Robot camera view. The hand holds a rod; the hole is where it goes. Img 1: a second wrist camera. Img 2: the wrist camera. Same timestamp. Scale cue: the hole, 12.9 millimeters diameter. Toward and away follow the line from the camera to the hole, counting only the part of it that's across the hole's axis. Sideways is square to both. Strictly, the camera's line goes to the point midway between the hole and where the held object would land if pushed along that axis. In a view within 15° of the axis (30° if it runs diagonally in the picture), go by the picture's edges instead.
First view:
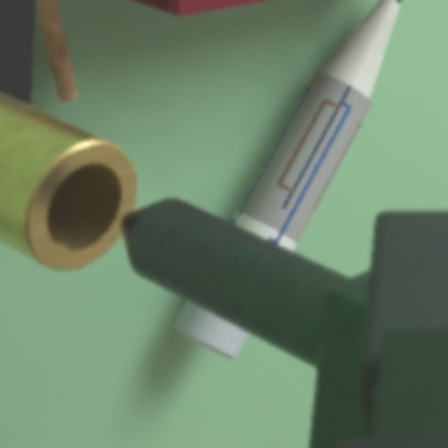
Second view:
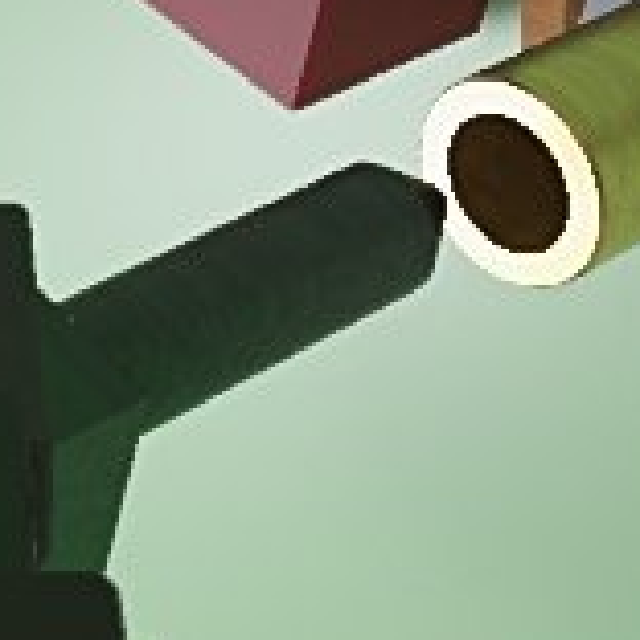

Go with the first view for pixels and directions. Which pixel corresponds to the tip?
[128, 221]
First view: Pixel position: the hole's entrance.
[85, 206]
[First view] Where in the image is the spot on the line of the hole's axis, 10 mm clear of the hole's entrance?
[131, 230]
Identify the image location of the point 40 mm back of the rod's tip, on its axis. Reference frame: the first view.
[345, 328]
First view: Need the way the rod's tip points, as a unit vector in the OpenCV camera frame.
[-0.79, -0.24, 0.56]
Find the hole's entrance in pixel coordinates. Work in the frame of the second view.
[506, 183]
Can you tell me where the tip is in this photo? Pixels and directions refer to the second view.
[436, 200]
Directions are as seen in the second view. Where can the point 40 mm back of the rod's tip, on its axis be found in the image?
[79, 378]
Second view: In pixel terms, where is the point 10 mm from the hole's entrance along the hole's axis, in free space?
[429, 222]
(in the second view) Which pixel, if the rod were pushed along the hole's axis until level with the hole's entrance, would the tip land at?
[492, 172]
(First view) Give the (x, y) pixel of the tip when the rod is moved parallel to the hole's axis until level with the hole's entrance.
[94, 204]
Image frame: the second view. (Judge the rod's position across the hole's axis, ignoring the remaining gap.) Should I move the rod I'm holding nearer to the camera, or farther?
I should move it nearer.
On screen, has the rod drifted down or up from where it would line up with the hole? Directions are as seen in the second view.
Up
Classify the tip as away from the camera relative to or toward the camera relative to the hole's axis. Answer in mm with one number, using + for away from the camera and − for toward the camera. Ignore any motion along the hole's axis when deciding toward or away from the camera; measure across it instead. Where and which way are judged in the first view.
1.4
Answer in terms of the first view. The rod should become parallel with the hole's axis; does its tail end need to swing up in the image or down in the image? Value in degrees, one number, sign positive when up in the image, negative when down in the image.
0
